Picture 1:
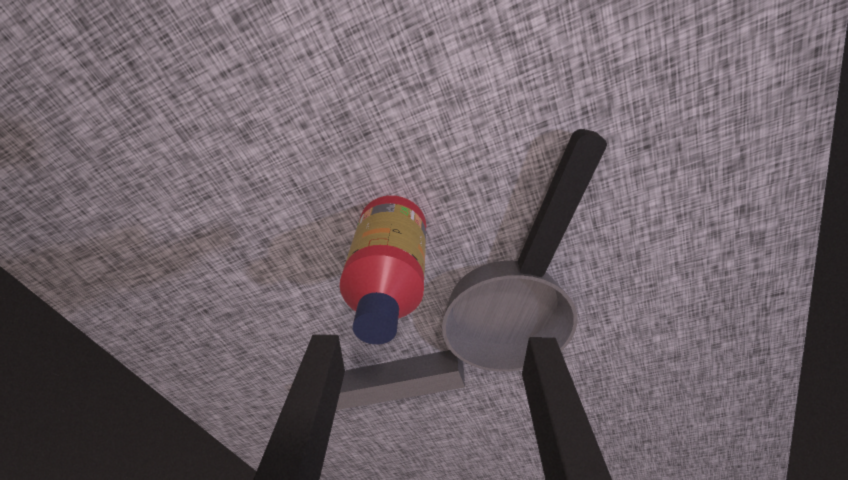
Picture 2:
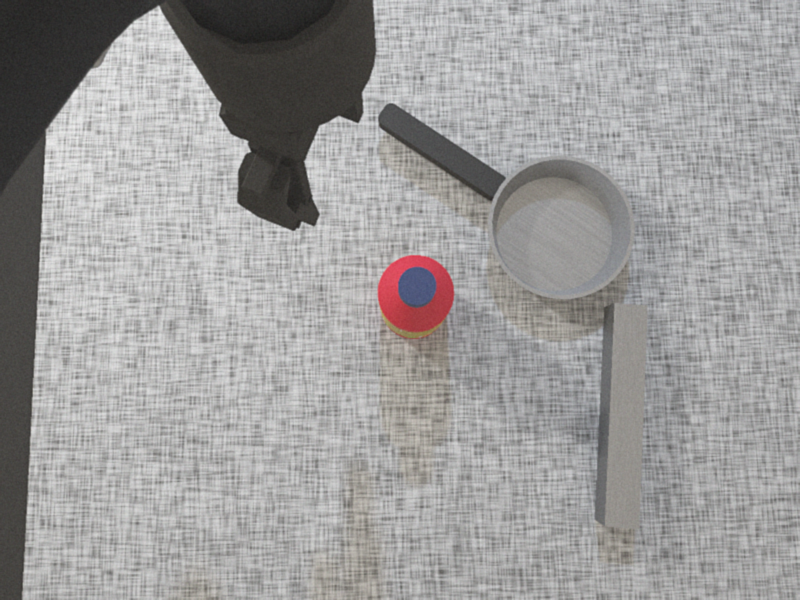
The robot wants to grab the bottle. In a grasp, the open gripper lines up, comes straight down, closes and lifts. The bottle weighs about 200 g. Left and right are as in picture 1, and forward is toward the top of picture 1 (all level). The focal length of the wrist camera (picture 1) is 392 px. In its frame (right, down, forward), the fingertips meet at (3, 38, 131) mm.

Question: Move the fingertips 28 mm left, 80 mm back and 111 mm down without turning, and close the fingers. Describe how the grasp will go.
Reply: It's held firmly, and lifts cleanly.
